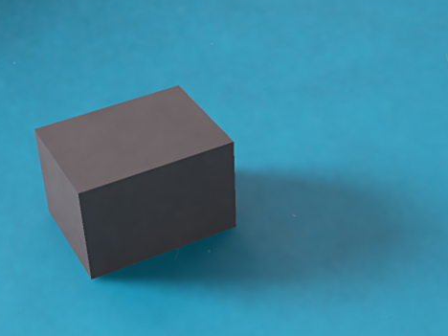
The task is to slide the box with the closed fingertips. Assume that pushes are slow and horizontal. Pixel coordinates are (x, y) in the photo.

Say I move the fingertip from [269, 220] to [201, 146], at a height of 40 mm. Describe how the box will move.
It slides, and turns counterclockwise by about 30° (seen from above).
